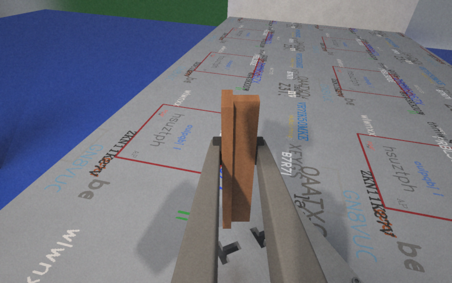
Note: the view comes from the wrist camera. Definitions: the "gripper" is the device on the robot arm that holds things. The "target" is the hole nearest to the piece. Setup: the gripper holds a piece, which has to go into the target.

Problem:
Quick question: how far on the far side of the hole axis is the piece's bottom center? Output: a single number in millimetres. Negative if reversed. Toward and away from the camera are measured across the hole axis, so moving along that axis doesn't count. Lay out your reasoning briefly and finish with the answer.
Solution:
Bottom at [235, 217], hole at [228, 249]
Gap along the axis ≈ 38.0 mm
Pushed straight in, it lands at [232, 246]
Its miss has a component of 3.6 px further from the camera
Scale that way ≈ 1.09 px/mm
Offset = 3.6 / 1.09 = 3.3 mm
Answer: +3.3
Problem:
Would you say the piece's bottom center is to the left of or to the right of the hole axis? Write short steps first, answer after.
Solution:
Bottom at [235, 217], hole at [228, 249]
Gap along the axis ≈ 38.0 mm
Pushed straight in, it lands at [232, 246]
Its miss has a component of 3.7 px to the right
Scale that way ≈ 1.19 px/mm
Offset = 3.7 / 1.19 = 3.1 mm
Answer: right
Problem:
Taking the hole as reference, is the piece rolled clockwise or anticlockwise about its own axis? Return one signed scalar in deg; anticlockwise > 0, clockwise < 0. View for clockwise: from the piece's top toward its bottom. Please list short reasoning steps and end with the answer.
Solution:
Across its bottom, its midline runs from [222, 217] to [249, 217]
Matched to the hole, that would run from [223, 222] to [247, 212]
So it's rolled about 25° clockwise
Answer: -25
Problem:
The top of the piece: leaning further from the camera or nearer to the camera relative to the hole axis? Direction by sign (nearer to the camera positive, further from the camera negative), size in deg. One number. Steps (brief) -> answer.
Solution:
Bottom at [235, 217]
50 mm back along its center line: [237, 168]
If it were straight, that would be at [241, 167]
The difference has a component of 1.0 px nearer to the camera
At about 1.03 px/mm, that's 1.0 / 1.03 = 1.0 mm
Its top leans asin(1.0 / 50) = 1° that way, so its bottom points further from the camera
Answer: +1
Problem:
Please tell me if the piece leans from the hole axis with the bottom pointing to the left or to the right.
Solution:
right
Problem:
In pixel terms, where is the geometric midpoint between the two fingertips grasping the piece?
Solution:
[237, 143]
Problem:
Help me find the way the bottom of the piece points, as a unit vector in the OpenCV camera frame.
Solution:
[0.00, 0.80, 0.59]
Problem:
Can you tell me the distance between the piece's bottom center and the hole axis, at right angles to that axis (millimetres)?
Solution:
4.5 mm
